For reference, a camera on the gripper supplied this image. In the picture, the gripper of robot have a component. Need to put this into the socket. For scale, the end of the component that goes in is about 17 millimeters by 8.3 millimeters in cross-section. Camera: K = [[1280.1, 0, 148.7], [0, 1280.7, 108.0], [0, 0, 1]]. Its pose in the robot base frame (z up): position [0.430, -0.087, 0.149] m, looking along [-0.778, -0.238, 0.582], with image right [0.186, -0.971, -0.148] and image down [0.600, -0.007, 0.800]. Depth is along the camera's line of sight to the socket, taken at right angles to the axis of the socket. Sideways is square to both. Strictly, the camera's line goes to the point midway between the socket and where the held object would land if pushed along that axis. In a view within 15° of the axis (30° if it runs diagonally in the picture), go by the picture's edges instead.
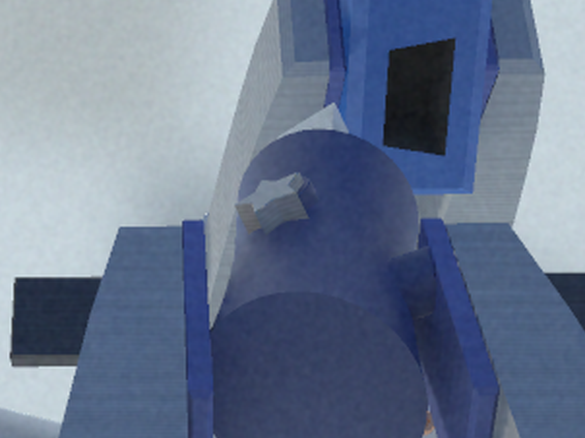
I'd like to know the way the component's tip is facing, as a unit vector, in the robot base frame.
[-0.91, -0.38, 0.19]

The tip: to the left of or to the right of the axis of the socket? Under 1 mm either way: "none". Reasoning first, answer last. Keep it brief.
Tip at (331, 169), socket at (418, 98)
Gap along the axis ≈ 13.3 mm
Pushed straight in, it lands at (319, 124)
Its miss has a component of 101.8 px left
Scale that way ≈ 7.55 px/mm
Offset = 101.8 / 7.55 = 13.5 mm
=> left

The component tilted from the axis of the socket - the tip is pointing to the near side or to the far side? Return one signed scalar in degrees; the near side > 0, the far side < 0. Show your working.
Tip at (331, 169)
30 mm back along its center line: (320, 293)
If it were straight, that would be at (366, 300)
The difference has a component of 19.0 px to the near side
At about 8.17 px/mm, that's 19.0 / 8.17 = 2.3 mm
Its tail end leans asin(2.3 / 30) = 4° that way, so its tip points to the far side
=> -4

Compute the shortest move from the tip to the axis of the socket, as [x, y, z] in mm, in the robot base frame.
[1.6, -12.2, -5.6]

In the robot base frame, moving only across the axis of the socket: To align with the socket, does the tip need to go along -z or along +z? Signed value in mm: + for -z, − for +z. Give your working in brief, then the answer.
Move right ≈ 13.5 mm, along [0.10, -0.86, -0.50]
Move to the far side ≈ 1.2 mm, along [0.28, -0.46, 0.85]
z: 13.5 × -0.5 + 1.2 × 0.85 = -5.7 mm
=> 5.7

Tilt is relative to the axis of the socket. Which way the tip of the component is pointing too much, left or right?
It points too much to the right.

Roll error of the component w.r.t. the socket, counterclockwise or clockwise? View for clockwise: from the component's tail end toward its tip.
counterclockwise

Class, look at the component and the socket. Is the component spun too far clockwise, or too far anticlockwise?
anticlockwise
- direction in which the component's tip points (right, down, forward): [0.17, -0.39, 0.91]
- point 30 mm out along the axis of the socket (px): (467, 207)
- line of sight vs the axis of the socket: 26°
